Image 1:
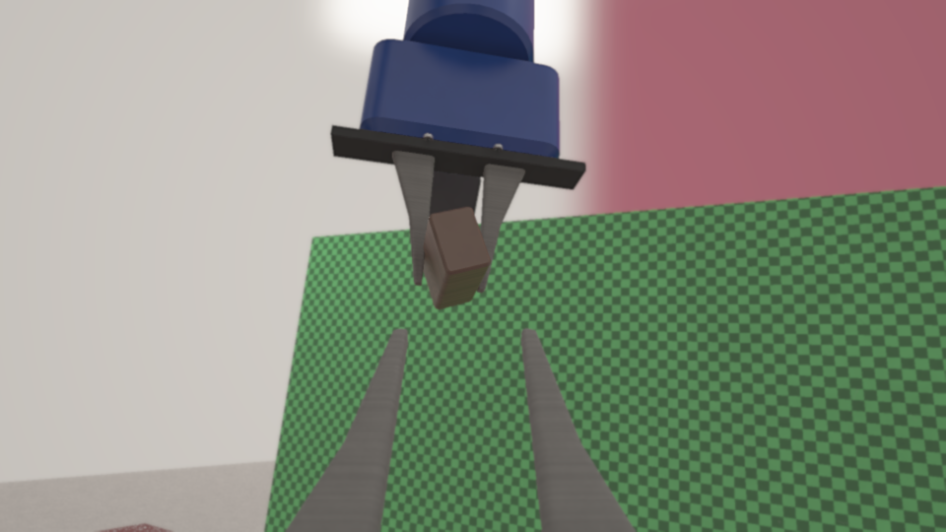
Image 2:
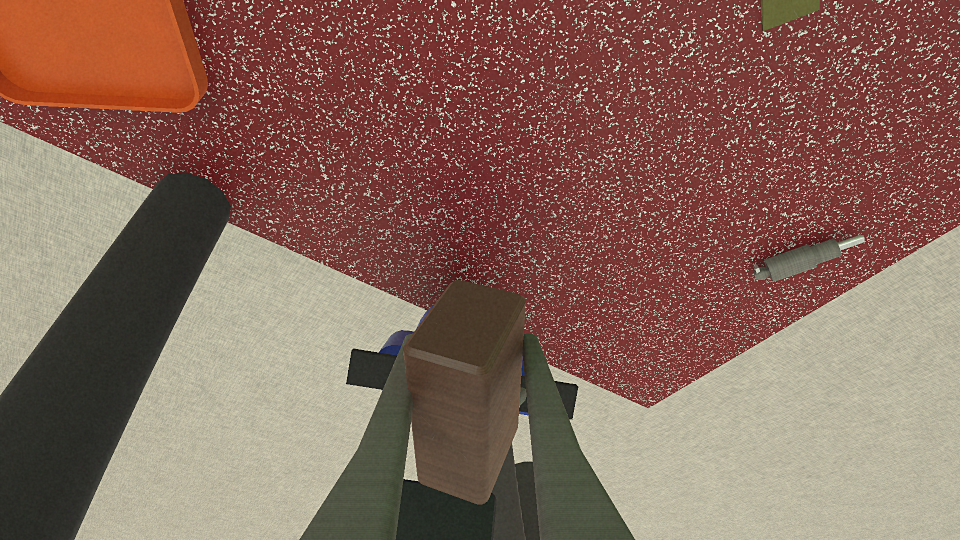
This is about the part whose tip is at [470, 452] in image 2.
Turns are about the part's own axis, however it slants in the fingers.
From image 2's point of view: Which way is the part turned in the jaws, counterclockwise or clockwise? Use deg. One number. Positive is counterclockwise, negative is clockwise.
-21
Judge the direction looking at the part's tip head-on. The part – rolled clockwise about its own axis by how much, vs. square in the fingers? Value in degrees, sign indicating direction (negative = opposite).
-21
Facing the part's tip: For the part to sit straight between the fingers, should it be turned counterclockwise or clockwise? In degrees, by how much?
Clockwise, 21°
